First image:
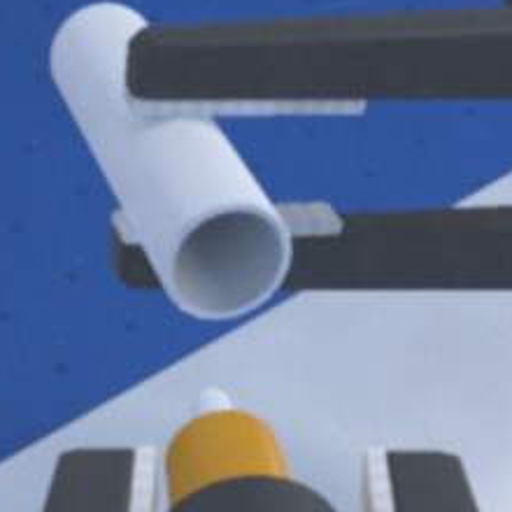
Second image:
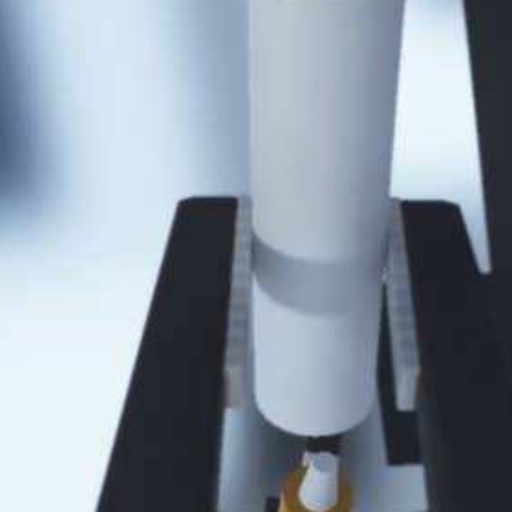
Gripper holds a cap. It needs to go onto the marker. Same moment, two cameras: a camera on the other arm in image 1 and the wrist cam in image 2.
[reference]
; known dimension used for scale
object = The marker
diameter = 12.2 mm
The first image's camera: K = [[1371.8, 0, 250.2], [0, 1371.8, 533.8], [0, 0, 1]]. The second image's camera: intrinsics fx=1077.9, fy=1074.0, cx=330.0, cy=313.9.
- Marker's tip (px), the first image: (210, 404)
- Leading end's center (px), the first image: (228, 263)
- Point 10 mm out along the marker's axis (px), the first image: (198, 354)
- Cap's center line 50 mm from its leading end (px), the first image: (115, 76)
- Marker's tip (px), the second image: (324, 462)
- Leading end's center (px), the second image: (314, 394)
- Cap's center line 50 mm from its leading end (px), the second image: (326, 29)
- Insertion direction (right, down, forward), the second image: [-0.10, 0.63, 0.77]
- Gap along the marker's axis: 24.2 mm
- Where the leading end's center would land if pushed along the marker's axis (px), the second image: (299, 489)
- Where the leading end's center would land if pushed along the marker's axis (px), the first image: (261, 374)

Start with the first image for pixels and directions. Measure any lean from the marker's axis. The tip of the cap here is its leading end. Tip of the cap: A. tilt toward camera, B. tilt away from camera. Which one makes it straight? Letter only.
A

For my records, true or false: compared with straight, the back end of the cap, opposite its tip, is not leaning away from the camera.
True

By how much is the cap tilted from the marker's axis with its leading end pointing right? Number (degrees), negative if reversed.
9

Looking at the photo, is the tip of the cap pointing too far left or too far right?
It's pointing too far right.

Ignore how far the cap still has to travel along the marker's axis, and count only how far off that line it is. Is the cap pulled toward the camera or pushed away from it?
pulled
